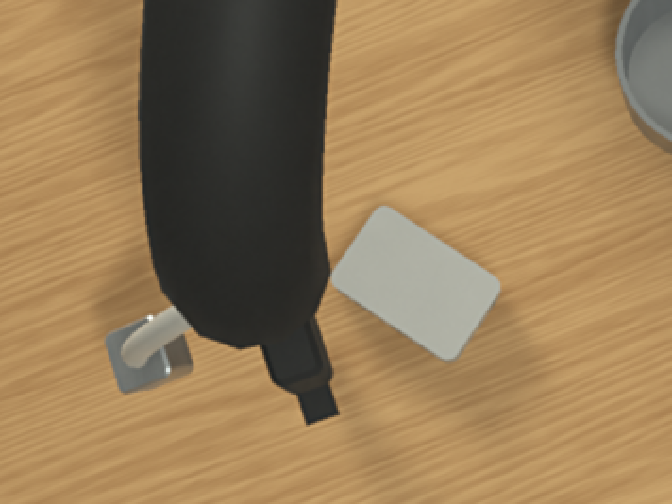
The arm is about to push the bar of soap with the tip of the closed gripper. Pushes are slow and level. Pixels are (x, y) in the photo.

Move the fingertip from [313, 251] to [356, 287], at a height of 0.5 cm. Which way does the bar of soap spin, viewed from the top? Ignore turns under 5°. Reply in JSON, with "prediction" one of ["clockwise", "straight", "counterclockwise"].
{"prediction": "counterclockwise"}
